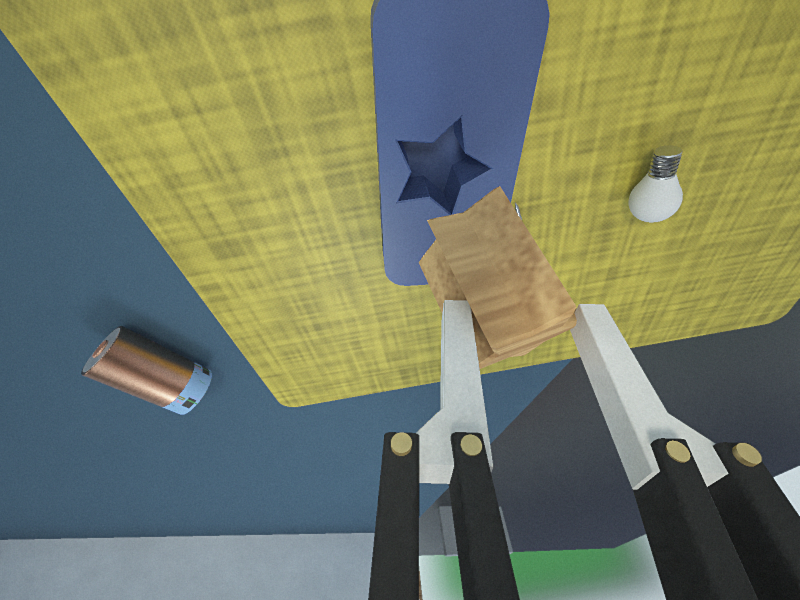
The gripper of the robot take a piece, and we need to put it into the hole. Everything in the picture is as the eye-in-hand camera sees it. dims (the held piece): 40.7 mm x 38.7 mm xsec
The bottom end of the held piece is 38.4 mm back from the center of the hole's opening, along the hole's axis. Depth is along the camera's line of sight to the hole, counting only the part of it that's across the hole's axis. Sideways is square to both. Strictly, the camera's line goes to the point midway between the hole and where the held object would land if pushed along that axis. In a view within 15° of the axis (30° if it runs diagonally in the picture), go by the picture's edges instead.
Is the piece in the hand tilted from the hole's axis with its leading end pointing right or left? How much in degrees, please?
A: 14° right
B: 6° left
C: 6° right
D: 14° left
B

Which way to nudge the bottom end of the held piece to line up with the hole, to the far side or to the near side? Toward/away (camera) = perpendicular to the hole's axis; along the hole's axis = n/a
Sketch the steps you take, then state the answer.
Leading end at [465, 228], hole at [440, 171]
Gap along the axis ≈ 38.4 mm
Pushed straight in, it lands at [446, 180]
Its miss has a component of 10.8 px to the far side
Scale that way ≈ 2.14 px/mm
Offset = 10.8 / 2.14 = 5.0 mm
Answer: near side

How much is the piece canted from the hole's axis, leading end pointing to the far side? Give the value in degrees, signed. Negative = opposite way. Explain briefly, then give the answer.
If it were straight, the piece would be seen about 35° from end-on
It's seen about 61° from end-on
Its back end leans 61 - 35 = 26° to the far side, so its leading end points to the near side
Answer: -26

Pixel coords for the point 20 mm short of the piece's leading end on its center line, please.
[490, 273]

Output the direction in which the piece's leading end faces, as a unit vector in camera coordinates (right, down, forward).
[-0.36, -0.85, 0.39]

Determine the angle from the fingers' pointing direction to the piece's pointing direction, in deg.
31

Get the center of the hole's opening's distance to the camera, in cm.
16.7 cm

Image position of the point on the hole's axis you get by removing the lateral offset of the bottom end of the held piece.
[458, 218]
